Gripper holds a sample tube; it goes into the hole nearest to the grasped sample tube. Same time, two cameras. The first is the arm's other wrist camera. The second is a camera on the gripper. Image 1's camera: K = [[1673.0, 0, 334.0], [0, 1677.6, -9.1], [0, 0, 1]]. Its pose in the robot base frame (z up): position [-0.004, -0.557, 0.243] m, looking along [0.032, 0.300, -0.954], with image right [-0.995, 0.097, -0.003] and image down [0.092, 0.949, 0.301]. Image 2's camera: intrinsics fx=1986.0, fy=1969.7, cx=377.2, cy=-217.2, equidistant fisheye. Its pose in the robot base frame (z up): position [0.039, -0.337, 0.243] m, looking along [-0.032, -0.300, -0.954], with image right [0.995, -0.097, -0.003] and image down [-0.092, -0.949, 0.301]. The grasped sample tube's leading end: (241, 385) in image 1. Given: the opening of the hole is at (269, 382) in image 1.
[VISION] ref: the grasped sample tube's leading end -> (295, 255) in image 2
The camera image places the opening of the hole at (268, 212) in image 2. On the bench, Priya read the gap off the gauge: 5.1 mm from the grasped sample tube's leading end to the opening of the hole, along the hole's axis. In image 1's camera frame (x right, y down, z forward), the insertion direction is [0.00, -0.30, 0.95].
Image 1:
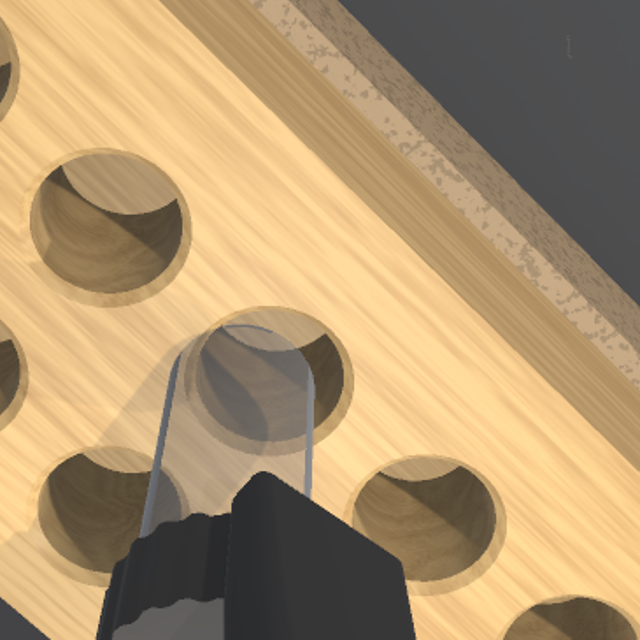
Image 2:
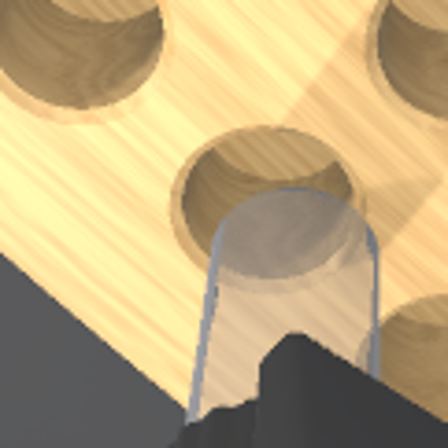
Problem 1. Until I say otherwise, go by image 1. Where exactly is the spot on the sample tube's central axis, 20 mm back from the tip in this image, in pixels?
(231, 477)
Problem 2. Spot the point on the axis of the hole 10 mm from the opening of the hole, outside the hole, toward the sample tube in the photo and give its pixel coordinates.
(266, 424)
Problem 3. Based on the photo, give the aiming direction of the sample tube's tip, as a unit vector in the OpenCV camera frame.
[0.00, -0.30, 0.95]
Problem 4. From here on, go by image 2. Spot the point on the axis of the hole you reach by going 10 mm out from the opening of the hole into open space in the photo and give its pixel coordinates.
(263, 259)
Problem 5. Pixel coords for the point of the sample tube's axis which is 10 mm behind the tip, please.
(292, 304)
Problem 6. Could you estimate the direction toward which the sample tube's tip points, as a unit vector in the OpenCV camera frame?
[0.00, -0.30, 0.95]
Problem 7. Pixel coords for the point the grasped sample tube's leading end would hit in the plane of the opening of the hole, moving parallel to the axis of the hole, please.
(297, 231)
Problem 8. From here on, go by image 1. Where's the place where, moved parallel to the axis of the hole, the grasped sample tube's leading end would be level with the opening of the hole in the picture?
(244, 364)
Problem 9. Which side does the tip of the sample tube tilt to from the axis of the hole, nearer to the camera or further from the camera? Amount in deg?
0 deg
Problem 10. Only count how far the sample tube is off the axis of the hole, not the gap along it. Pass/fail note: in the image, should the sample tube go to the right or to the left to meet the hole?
To the right
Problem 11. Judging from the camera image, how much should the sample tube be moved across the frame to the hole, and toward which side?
3 mm toward the right
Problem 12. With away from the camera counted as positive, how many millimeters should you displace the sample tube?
2 mm
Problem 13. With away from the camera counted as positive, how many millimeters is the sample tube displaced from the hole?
-2 mm
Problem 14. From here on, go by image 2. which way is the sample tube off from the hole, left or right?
right
